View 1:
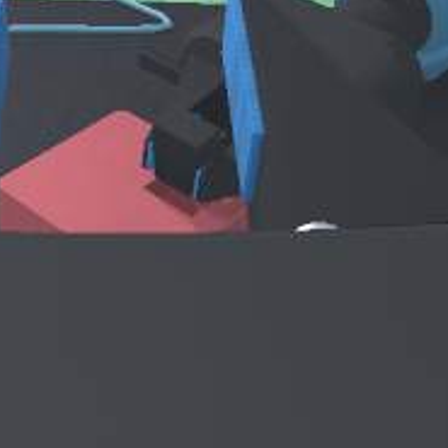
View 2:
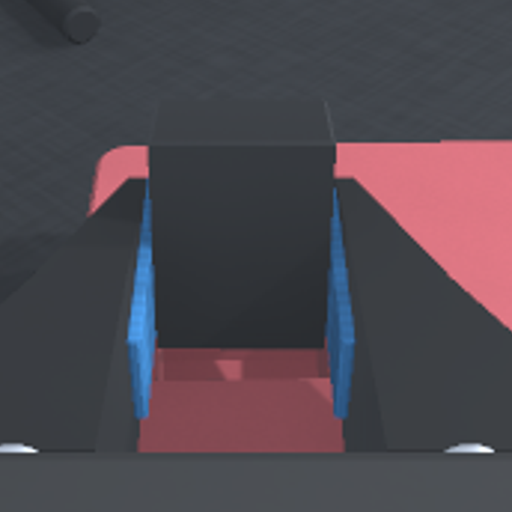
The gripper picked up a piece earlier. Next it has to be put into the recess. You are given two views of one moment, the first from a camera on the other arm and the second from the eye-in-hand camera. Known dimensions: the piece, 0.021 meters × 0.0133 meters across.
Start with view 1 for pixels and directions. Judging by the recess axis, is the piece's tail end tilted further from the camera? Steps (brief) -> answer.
Leading end at (186, 179)
20 mm back along its center line: (186, 142)
If it were straight, that would be at (192, 137)
The difference has a component of 4.6 px nearer to the camera
At about 1.6 px/mm, that's 4.6 / 1.6 = 2.9 mm
Its tail end leans asin(2.9 / 20) = 8° that way, so its leading end points further from the camera
Final answer: No

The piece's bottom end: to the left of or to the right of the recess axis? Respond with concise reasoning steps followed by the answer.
Leading end at (186, 179), recess at (180, 192)
Gap along the axis ≈ 5.0 mm
Pushed straight in, it lands at (184, 189)
Its miss has a component of 3.8 px to the right
Scale that way ≈ 2.62 px/mm
Offset = 3.8 / 2.62 = 1.5 mm
Final answer: Right

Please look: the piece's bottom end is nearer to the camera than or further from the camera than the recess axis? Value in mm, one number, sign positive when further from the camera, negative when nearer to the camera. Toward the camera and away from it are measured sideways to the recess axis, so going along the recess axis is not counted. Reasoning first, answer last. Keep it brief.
View 1: leading end at (186, 179), recess at (180, 192)
View 2: leading end at (240, 321), recess at (241, 334)
Let g be the gap along the axis, d the offset away from view 1's camera, and s the offset to the right in view 1
s ≈ 1.5 mm
In view 1 it looks 5.1 mm out along the axis: 0.77 g + 0.63 d = 5.1
In view 2 it looks 1.8 mm out along the axis: 0.71 g - 0.59 d - 0.38 s = 1.8
Solving: g = 5.0 mm, d = 2.0 mm
Final answer: 2.0

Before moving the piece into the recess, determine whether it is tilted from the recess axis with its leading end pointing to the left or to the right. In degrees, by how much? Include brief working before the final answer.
Leading end at (186, 179)
20 mm back along its center line: (186, 142)
If it were straight, that would be at (192, 137)
The difference has a component of 5.4 px to the left
At about 2.74 px/mm, that's 5.4 / 2.74 = 2.0 mm
Its tail end leans asin(2.0 / 20) = 6° that way, so its leading end points to the right
Final answer: Right, 6°

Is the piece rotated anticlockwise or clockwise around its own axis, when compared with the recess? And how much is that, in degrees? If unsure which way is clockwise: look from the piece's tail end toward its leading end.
Clockwise, 1°
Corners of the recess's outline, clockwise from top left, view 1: (144, 187), (169, 170), (215, 197), (191, 215)
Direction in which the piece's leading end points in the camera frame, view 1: [0.04, 0.80, 0.60]
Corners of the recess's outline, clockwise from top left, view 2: (160, 298), (320, 295), (330, 374), (154, 377)
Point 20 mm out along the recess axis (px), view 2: (241, 218)
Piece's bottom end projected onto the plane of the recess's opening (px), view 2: (240, 348)

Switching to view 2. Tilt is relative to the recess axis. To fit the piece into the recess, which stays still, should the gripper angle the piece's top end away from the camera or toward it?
Angle the top end 10 degrees toward the camera.

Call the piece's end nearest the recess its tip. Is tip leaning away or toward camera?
toward
